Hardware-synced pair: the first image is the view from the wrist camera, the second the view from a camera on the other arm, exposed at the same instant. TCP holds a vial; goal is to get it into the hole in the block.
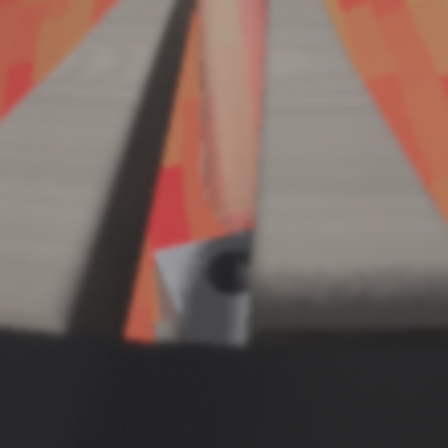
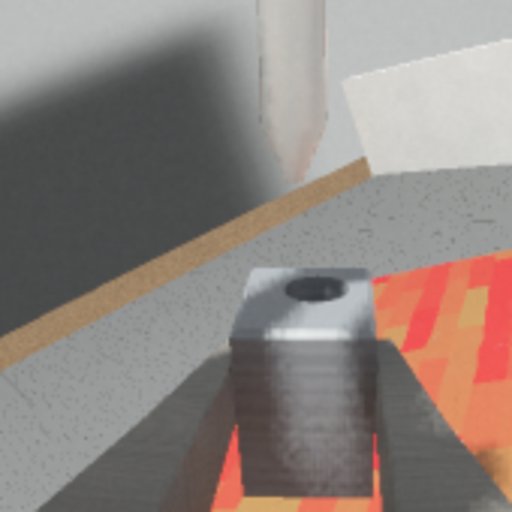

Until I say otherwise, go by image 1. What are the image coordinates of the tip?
(235, 229)
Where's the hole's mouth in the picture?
(236, 272)
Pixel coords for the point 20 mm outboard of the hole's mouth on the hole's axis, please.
(236, 216)
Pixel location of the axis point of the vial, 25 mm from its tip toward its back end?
(234, 144)
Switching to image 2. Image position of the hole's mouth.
(316, 288)
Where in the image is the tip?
(294, 181)
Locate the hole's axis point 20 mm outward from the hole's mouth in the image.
(315, 202)
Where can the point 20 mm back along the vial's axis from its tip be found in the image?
(292, 80)
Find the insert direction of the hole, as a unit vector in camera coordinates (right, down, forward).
[0.01, 0.94, 0.33]
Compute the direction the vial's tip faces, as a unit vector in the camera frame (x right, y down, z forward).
[0.01, 0.94, 0.33]
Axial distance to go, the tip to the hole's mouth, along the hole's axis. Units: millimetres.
27 mm
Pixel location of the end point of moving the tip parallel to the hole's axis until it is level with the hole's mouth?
(297, 307)
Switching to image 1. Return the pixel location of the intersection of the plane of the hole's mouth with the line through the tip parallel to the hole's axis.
(236, 306)
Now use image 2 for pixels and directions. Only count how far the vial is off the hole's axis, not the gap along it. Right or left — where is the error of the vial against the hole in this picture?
Left
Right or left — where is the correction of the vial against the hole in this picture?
Right
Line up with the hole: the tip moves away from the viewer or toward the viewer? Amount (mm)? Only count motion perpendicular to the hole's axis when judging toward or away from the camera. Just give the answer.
10 mm away
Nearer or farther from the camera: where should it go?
farther
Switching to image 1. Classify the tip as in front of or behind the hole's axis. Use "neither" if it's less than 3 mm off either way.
In front
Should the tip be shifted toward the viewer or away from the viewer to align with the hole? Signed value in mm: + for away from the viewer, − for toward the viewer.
11
